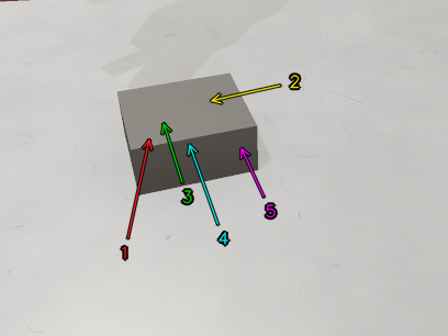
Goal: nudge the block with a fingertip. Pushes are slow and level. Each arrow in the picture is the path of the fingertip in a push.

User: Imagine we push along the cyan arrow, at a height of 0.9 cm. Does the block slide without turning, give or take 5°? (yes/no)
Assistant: yes
